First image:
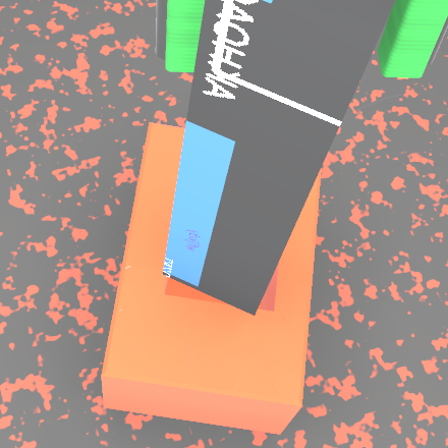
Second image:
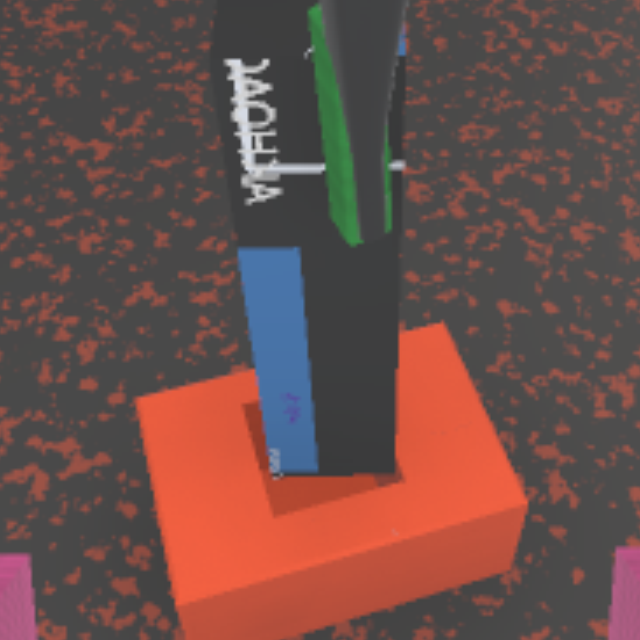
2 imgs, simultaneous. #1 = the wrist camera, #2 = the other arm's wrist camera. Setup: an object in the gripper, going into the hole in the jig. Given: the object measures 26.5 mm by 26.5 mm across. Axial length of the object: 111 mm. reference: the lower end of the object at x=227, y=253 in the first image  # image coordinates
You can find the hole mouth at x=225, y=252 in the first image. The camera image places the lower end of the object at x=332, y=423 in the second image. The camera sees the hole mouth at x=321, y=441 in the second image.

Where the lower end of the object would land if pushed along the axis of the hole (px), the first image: x=225, y=262
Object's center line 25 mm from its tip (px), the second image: x=329, y=357
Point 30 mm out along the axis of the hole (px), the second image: x=318, y=365
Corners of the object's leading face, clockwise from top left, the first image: x=202, y=195, x=290, y=234, x=254, y=316, x=162, y=274

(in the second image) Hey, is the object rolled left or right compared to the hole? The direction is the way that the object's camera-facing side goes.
Left

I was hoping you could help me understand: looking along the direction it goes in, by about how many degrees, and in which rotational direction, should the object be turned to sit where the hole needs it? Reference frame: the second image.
16° counterclockwise

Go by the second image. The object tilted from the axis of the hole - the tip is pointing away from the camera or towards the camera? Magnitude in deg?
1° towards
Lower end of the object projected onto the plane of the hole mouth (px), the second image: x=333, y=437

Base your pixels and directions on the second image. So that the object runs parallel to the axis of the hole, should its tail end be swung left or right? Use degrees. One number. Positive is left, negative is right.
-1
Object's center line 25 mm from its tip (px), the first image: x=241, y=211

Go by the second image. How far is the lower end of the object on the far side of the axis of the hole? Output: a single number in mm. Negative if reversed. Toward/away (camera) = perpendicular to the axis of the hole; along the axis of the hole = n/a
1.0
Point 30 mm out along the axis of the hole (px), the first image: x=239, y=203

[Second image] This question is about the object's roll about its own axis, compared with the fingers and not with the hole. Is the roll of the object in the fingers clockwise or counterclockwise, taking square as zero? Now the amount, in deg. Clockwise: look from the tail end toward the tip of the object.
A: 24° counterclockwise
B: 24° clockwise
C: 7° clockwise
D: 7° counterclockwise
B

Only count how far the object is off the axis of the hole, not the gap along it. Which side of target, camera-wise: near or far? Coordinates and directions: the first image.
Near.

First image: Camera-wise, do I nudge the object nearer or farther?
farther
